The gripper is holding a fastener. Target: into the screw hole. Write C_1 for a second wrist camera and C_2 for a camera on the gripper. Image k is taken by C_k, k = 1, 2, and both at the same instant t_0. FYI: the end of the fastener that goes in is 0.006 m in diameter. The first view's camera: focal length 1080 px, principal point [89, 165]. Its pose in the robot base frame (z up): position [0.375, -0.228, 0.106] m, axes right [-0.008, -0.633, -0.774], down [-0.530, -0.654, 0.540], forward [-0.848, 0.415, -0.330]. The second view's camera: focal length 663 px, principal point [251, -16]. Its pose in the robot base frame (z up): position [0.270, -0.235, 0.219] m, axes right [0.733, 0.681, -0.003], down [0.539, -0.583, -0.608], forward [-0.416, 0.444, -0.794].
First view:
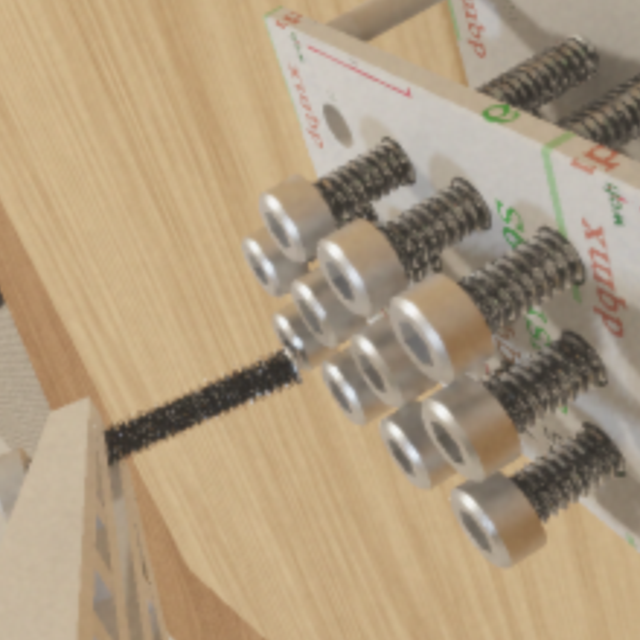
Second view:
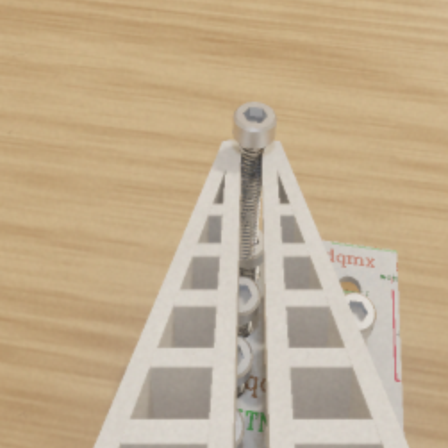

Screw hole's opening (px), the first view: [337, 125]
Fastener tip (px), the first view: [295, 364]
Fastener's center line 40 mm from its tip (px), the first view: [24, 482]
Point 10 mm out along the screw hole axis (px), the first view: [272, 162]
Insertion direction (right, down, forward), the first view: [0.87, -0.48, 0.14]
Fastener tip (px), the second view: [243, 250]
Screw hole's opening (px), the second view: [348, 288]
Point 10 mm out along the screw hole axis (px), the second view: [353, 269]
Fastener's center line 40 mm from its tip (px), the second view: [254, 128]
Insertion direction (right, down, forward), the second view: [-0.03, 0.77, 0.64]
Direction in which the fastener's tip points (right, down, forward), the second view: [-0.06, 0.86, 0.51]
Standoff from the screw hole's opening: 18 mm
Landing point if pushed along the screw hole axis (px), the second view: [242, 285]
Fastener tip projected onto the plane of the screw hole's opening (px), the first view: [404, 299]
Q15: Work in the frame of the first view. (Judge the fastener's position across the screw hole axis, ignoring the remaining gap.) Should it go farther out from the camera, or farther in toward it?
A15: Farther in toward the camera, 14 mm.
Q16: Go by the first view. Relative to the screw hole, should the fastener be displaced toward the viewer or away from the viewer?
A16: Toward the viewer
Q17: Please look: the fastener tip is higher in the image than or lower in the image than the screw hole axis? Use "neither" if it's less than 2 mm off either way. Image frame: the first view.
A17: Lower
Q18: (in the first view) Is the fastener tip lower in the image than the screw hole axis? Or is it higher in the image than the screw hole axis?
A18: Lower
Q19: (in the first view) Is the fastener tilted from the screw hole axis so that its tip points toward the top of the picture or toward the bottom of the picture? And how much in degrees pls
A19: Down, 6°
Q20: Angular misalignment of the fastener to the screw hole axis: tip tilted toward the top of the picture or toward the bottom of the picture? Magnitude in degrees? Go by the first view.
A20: Down, 6°
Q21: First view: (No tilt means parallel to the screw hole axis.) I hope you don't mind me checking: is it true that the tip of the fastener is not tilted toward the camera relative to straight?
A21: No
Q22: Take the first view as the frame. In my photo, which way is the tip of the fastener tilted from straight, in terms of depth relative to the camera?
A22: Toward the camera
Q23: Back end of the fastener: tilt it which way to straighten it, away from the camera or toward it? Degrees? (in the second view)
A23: Toward the camera, 9°
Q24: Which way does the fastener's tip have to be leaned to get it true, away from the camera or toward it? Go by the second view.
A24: Away
